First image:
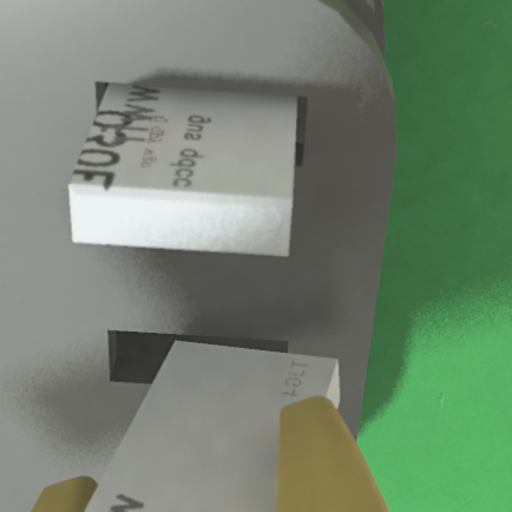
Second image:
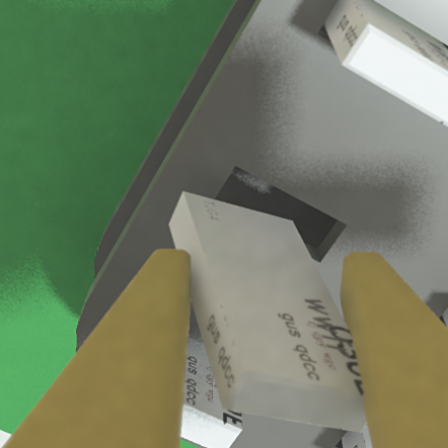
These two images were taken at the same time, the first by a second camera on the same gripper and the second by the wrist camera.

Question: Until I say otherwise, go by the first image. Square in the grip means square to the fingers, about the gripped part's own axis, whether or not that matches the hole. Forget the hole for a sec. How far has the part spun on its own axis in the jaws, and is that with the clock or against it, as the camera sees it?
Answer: 22 degrees with the clock
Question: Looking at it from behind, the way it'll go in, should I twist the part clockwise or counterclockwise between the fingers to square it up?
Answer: counterclockwise
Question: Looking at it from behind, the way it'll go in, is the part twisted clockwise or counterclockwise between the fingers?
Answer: clockwise
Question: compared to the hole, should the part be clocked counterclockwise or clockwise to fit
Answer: clockwise
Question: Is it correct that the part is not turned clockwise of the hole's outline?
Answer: Yes
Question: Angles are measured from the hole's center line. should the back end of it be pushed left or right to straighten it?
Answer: right
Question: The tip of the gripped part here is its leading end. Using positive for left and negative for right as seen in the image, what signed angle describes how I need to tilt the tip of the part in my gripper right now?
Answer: 13°
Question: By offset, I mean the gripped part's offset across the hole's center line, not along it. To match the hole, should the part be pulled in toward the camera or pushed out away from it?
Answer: Pushed out
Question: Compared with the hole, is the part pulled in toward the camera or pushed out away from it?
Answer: Pulled in
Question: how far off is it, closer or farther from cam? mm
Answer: closer, 3 mm
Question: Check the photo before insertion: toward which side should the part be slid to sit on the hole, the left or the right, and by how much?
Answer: The left, 6 mm
